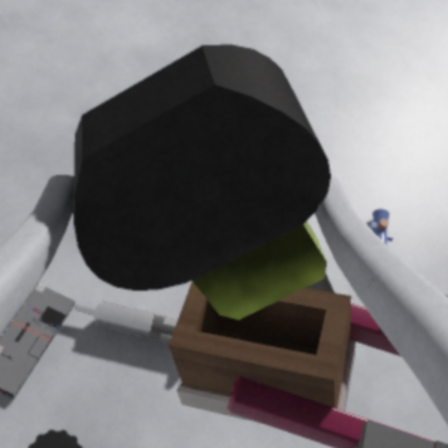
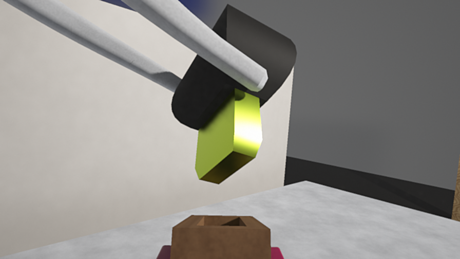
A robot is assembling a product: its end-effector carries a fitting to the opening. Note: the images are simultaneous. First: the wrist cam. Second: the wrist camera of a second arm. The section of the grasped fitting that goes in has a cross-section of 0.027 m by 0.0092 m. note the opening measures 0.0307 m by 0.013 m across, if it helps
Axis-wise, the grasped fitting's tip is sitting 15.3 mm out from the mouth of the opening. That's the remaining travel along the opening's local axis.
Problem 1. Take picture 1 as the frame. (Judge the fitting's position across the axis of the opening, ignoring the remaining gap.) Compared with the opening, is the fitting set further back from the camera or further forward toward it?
Further forward
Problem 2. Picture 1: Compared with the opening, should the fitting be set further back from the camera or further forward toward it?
Further back
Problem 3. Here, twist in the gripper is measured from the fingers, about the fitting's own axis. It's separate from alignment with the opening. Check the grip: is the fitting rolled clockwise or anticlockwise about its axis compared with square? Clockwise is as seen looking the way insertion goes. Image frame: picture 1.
anticlockwise
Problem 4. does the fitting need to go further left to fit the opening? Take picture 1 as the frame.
yes
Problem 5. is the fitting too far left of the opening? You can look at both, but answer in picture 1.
no
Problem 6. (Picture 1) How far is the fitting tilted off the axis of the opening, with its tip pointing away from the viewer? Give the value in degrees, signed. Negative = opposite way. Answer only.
-8
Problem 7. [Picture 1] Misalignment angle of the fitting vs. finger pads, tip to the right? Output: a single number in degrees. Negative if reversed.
+29
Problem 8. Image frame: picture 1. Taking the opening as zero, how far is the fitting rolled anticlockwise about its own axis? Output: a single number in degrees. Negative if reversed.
+29
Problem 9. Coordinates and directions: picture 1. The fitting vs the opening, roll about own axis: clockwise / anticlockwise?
anticlockwise
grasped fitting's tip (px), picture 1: (277, 287)
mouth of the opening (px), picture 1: (260, 320)
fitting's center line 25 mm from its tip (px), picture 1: (228, 219)
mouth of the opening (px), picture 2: (221, 220)
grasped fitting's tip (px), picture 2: (225, 169)
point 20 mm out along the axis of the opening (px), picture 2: (223, 156)
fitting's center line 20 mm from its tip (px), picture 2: (226, 118)
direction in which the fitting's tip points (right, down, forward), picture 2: [-0.01, 0.81, -0.58]
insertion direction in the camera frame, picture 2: [-0.02, 0.97, -0.24]
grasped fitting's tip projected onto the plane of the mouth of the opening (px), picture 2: (223, 222)
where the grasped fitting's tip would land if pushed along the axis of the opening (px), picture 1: (281, 321)
